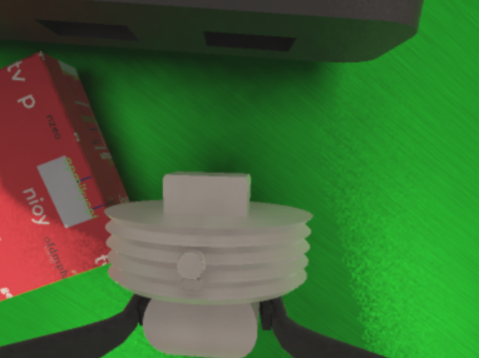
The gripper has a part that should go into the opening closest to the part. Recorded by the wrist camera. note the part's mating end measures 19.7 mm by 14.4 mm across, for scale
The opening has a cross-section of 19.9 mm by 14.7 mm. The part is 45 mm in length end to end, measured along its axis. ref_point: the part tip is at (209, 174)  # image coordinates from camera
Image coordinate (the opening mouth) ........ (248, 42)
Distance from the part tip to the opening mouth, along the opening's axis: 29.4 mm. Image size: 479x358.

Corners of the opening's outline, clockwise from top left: (202, 31), (296, 37), (288, 51), (206, 45)
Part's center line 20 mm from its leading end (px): (208, 254)
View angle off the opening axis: 79 degrees
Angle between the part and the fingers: 90 degrees
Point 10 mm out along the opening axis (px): (244, 90)
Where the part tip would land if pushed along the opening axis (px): (217, 36)
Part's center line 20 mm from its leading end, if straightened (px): (204, 253)
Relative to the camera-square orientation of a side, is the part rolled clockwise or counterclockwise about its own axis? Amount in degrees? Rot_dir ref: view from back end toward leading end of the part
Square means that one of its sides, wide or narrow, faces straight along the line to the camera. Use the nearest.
8 degrees counterclockwise
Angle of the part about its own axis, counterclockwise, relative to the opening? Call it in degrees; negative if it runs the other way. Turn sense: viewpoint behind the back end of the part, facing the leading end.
5
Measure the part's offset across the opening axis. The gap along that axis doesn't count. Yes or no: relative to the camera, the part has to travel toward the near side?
No
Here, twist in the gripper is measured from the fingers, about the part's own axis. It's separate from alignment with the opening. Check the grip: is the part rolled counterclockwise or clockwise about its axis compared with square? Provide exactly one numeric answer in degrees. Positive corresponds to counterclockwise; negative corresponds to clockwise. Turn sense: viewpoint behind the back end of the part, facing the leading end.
5
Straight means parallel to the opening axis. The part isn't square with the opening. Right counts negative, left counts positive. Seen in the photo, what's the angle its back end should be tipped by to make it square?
3°
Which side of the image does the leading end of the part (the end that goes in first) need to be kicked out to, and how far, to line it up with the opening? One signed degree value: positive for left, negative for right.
-3°
